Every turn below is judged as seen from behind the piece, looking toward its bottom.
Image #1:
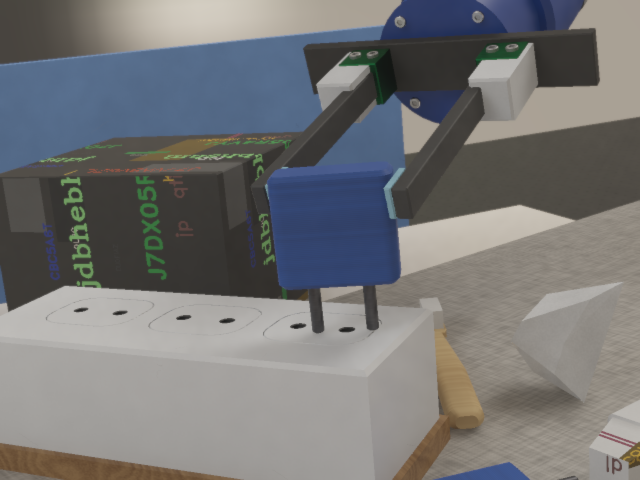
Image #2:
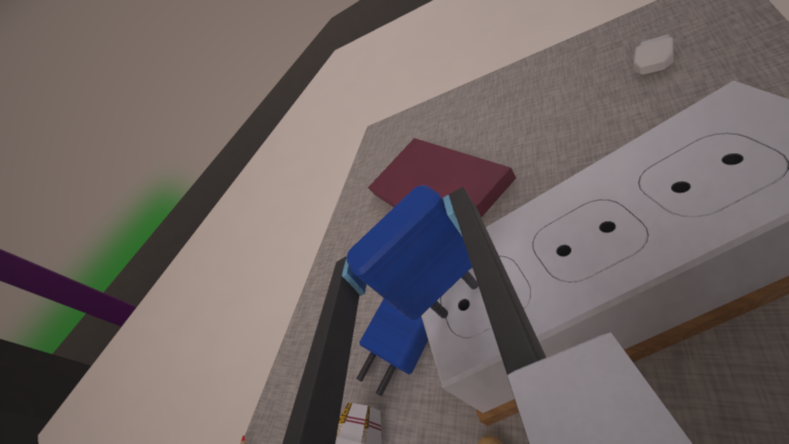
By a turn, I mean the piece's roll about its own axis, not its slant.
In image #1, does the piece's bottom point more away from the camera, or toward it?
away

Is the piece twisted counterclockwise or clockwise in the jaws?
counterclockwise
